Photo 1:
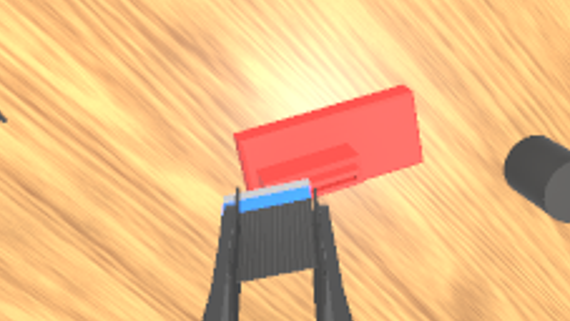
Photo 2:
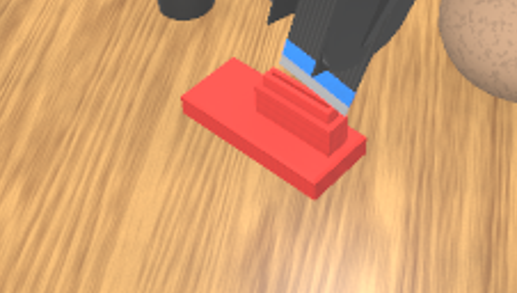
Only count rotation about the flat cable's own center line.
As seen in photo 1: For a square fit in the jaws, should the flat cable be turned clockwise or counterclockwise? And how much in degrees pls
13° clockwise

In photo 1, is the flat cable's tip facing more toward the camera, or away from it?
Away

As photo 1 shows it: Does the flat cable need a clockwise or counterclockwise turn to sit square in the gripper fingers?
Clockwise
